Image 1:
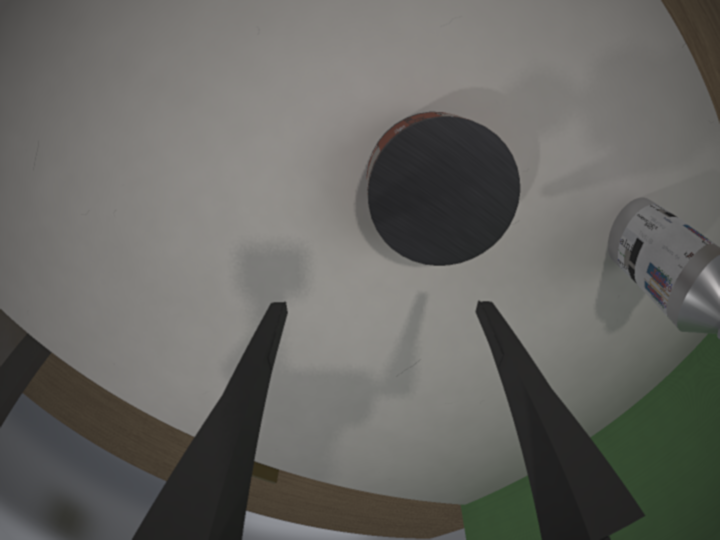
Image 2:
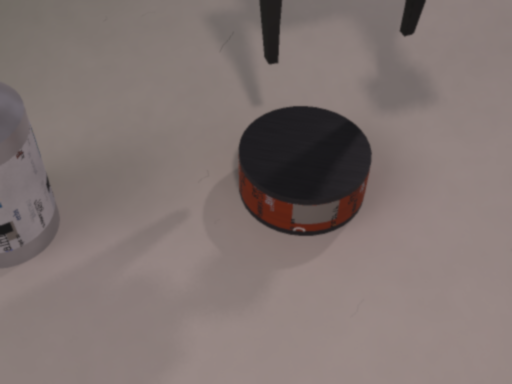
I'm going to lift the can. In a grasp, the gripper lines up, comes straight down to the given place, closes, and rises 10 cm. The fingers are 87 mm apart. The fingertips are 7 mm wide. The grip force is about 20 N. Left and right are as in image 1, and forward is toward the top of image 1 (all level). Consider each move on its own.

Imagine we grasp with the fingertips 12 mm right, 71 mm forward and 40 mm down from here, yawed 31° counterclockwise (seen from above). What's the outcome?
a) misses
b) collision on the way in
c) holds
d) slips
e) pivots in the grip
a

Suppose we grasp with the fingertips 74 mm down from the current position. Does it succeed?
No.
